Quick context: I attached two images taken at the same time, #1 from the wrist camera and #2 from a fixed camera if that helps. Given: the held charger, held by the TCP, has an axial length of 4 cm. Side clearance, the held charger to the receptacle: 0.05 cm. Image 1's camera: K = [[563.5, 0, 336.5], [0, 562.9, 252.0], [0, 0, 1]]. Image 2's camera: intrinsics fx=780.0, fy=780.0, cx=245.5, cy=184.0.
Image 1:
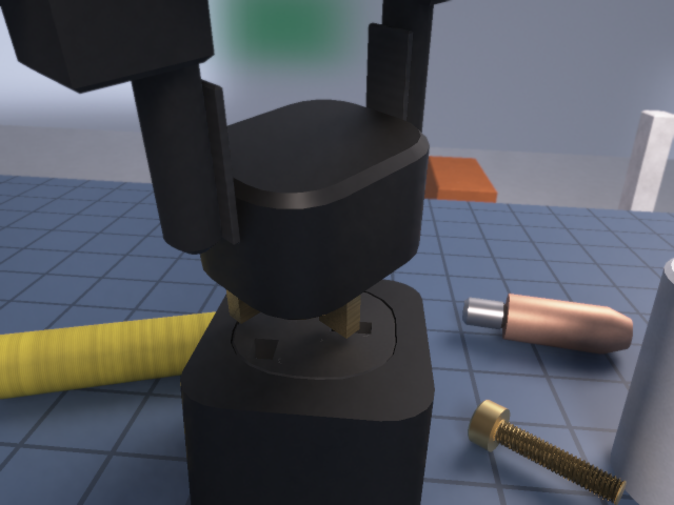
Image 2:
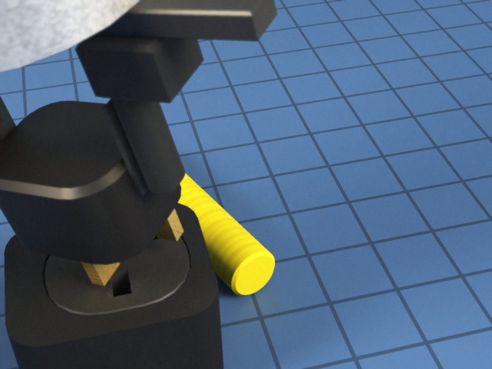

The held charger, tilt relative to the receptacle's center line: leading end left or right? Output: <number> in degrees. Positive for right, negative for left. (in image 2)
+12
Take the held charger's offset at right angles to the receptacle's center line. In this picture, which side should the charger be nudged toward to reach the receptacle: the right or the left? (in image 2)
It should be nudged toward the left.
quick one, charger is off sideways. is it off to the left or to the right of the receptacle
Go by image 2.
to the right
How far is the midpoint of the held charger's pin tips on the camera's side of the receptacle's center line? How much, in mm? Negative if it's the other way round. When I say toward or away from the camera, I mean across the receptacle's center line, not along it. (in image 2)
-1
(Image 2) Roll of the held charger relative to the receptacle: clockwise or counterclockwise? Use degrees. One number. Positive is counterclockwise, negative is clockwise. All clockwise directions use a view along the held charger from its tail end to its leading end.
-39
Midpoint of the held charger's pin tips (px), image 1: (314, 310)
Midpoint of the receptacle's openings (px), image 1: (316, 324)
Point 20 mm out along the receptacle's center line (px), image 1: (318, 239)
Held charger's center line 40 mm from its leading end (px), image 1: (309, 139)
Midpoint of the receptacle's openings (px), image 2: (117, 264)
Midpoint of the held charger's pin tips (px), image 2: (121, 254)
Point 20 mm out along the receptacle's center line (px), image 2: (107, 208)
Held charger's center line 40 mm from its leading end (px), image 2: (66, 141)
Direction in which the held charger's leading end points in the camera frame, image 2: [0.23, 0.74, 0.63]
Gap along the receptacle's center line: 3 mm
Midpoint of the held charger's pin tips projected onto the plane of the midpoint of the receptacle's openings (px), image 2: (122, 261)
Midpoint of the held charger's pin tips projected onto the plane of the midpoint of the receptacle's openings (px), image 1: (314, 320)
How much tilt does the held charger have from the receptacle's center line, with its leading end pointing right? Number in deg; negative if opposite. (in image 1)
+2
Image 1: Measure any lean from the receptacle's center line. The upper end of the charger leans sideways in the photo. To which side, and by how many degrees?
Left, 2°
